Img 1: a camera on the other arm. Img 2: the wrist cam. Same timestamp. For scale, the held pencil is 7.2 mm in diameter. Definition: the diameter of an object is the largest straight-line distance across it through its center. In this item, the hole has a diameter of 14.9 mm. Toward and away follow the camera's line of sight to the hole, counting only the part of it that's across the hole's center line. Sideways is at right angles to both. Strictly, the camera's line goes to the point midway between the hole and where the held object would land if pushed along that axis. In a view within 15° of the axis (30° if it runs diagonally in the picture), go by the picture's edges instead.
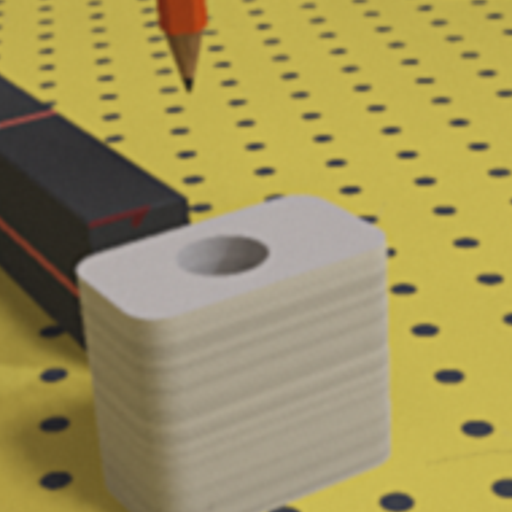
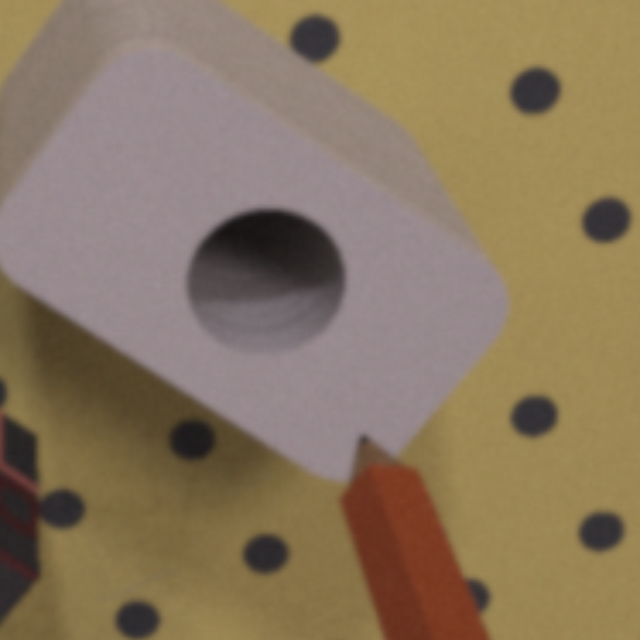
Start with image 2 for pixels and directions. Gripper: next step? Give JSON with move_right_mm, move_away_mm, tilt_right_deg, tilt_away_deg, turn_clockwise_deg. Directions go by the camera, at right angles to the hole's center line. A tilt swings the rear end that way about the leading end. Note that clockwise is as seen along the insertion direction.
{"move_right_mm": -3.5, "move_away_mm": -2.5, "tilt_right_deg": 0, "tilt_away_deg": 0, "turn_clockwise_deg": 0}
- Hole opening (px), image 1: [222, 255]
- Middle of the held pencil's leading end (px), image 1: [189, 92]
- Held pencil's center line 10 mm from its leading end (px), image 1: [183, 26]
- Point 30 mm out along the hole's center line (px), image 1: [207, 73]
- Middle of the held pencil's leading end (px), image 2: [363, 439]
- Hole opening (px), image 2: [266, 282]
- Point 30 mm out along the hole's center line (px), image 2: [315, 435]
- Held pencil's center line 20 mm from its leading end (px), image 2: [415, 579]
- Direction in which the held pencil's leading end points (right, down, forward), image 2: [0.02, -0.30, 0.95]
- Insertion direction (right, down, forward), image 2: [0.02, -0.30, 0.95]
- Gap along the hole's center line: 28.4 mm
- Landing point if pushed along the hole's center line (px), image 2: [309, 294]
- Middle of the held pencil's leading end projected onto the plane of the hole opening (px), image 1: [204, 265]
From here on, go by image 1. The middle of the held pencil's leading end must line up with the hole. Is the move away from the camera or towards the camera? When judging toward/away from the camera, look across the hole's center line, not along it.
Away
